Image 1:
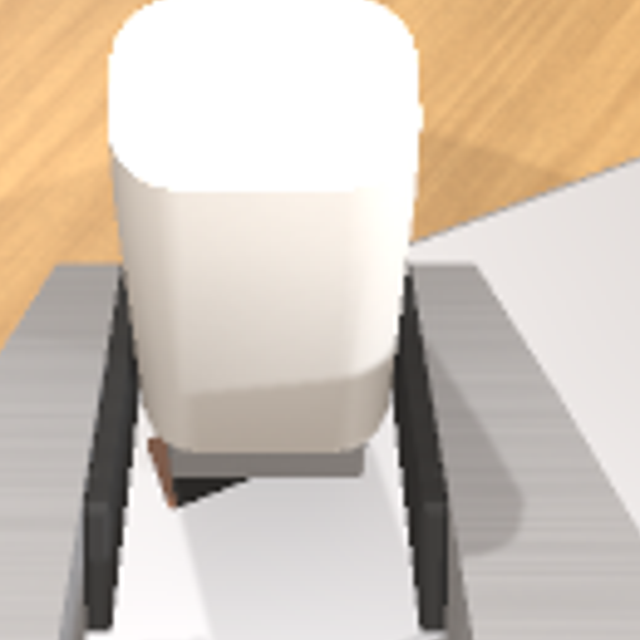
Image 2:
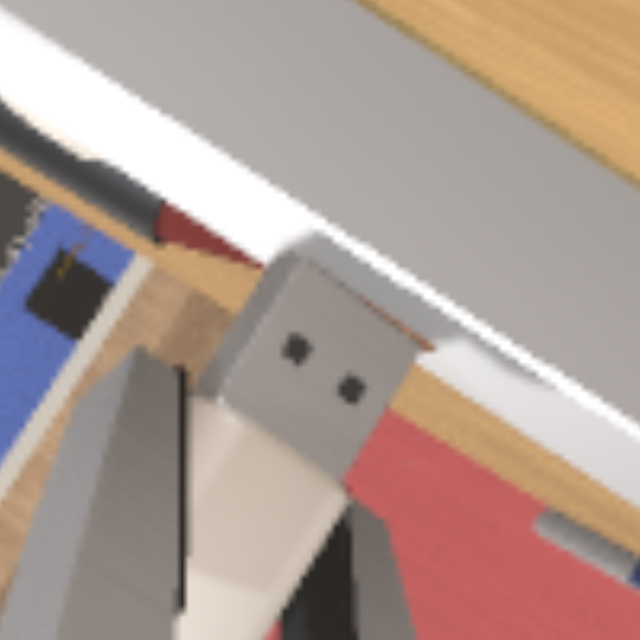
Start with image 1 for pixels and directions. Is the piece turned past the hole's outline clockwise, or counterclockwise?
clockwise
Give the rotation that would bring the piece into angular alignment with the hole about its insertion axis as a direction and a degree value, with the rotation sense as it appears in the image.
anticlockwise 21.5 deg
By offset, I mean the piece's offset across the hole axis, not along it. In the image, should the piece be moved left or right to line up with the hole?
Left
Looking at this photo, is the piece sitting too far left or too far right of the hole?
It's sitting too far right.
